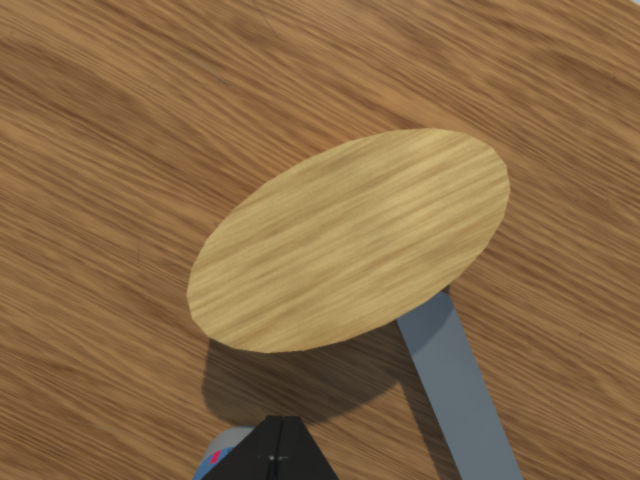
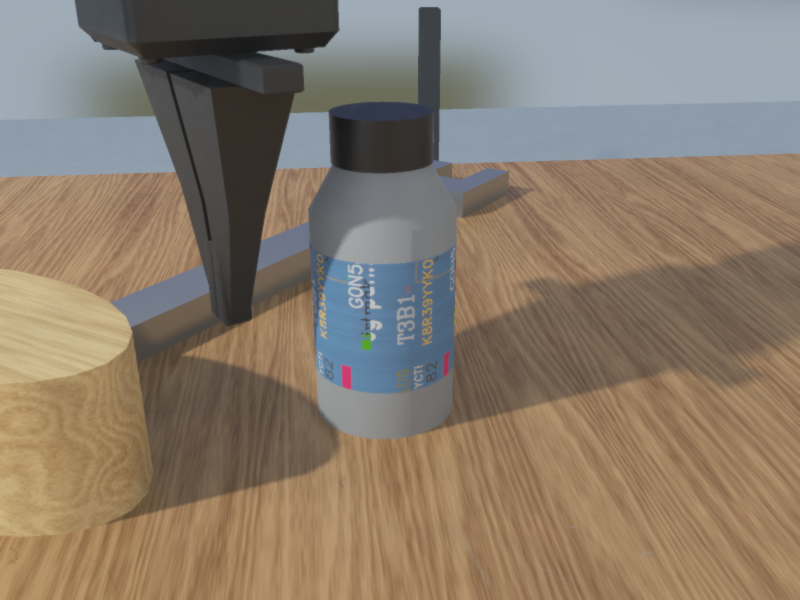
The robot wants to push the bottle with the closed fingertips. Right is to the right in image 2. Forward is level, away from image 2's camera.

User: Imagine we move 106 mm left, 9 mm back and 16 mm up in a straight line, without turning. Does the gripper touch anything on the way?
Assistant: Yes.
